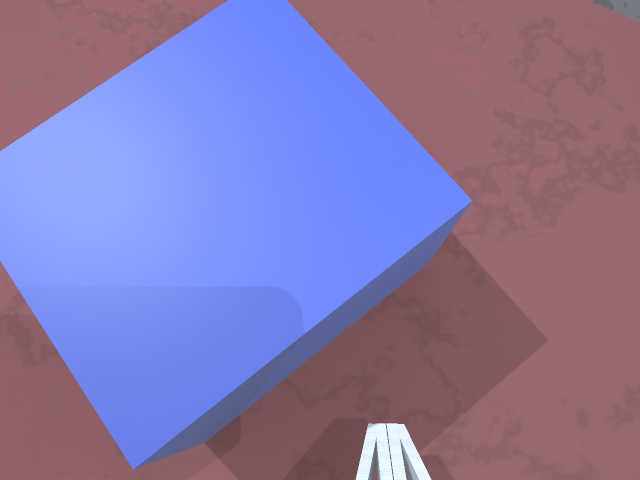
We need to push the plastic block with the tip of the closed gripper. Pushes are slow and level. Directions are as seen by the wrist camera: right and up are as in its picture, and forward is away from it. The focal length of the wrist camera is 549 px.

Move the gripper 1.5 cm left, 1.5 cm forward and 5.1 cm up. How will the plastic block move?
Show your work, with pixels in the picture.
The push goes from (385, 435) to (313, 186).
In the picture, it goes mostly up.
The center of mass is at (231, 230). Projected to the push's height, it's at (238, 240).
The push's line passes right of the center of mass.
Pushing up, right of the center of mass, turns it counterclockwise.
Answer: It slides, and turns counterclockwise by about 35° (seen from above).

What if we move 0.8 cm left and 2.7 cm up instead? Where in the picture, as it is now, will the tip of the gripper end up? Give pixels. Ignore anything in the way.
(347, 302)

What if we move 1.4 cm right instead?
(456, 435)
